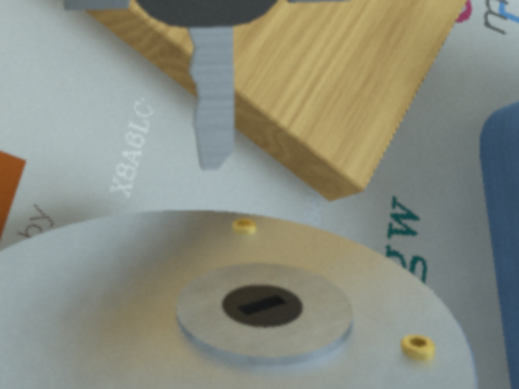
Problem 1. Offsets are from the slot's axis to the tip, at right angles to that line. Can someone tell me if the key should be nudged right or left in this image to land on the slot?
It should be nudged right.

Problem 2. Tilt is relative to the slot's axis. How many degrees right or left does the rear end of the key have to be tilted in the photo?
3° left.

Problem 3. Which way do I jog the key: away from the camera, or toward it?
away

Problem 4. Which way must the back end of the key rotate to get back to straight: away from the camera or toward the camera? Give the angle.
Toward the camera, 9°

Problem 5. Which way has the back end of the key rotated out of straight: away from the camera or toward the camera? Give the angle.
Away from the camera, 9°

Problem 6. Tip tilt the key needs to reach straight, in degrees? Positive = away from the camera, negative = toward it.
+9°
